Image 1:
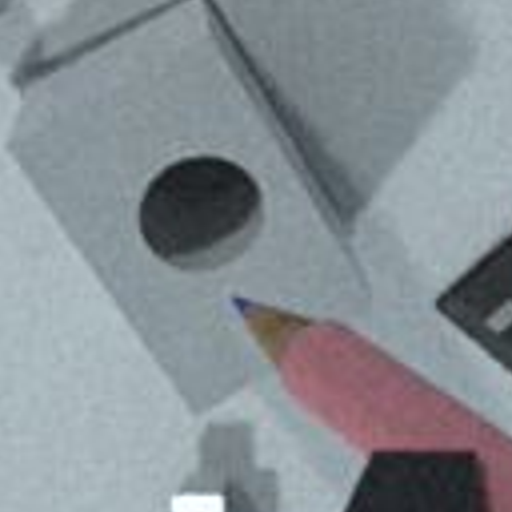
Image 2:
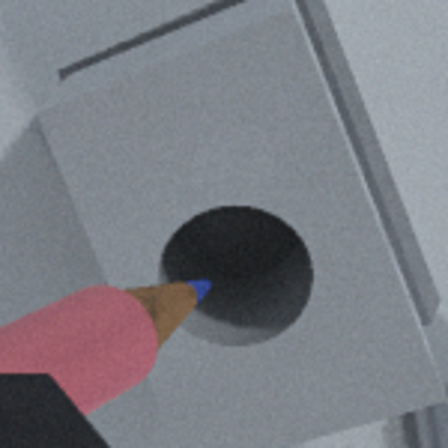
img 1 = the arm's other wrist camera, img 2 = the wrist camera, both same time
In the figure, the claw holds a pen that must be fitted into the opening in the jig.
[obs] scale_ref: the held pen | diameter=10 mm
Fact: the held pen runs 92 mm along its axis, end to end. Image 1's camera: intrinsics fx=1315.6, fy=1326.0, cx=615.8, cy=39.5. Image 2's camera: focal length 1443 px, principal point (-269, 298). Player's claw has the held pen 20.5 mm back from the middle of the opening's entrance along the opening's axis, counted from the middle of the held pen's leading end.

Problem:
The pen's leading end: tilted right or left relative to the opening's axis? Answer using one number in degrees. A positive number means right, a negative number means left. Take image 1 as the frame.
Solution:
-21
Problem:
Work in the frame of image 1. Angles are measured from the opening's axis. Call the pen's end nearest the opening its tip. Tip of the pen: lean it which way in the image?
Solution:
Right
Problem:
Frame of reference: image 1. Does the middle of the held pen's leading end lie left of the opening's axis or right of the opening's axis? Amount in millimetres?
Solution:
right, 2.6 mm
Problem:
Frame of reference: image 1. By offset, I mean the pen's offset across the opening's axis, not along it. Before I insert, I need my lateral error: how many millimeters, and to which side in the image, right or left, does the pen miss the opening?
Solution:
2.6 mm, right
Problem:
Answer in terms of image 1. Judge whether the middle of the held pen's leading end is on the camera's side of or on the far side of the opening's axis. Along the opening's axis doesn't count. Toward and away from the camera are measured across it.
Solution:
far side
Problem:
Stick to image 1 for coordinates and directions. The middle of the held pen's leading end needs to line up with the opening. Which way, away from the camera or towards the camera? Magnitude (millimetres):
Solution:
towards, 4.8 mm
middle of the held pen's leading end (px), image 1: (235, 299)
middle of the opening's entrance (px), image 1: (202, 214)
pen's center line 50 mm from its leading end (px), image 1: (452, 459)
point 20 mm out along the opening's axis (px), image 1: (208, 267)
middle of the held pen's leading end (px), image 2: (206, 284)
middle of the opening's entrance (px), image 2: (234, 277)
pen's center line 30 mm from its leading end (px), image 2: (65, 359)
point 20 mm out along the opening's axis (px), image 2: (231, 328)
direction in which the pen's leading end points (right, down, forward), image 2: [0.65, -0.23, 0.73]
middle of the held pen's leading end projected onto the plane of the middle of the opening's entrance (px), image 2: (212, 236)
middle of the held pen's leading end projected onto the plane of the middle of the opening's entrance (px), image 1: (225, 242)
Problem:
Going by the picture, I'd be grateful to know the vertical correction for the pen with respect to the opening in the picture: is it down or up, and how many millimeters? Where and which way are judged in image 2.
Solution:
Down, 4.6 mm
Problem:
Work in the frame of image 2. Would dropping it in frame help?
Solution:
Yes
